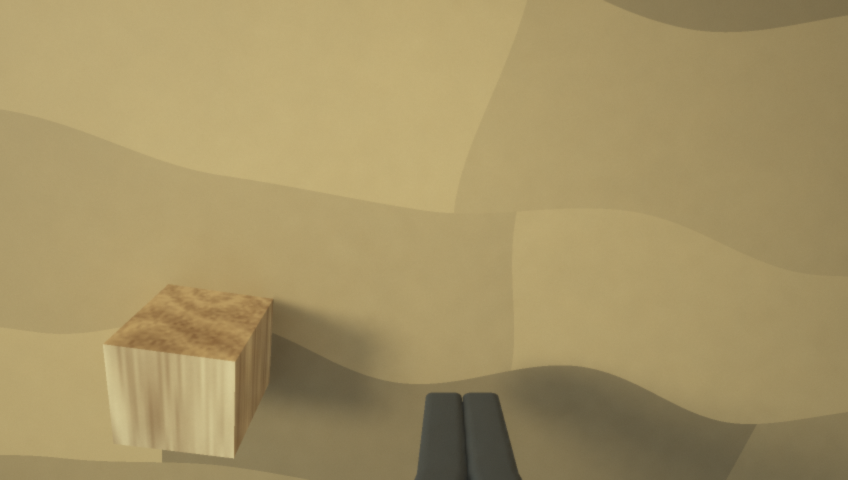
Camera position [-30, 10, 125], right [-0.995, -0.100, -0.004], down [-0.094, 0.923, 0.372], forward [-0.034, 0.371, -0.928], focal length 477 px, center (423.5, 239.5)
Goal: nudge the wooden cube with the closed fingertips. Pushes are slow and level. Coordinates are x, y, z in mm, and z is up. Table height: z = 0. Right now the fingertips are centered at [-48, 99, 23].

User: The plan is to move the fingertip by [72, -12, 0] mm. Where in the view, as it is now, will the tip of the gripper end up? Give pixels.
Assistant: [185, 351]

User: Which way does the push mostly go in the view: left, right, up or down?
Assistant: left

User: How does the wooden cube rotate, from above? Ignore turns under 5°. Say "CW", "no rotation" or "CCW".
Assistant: CCW
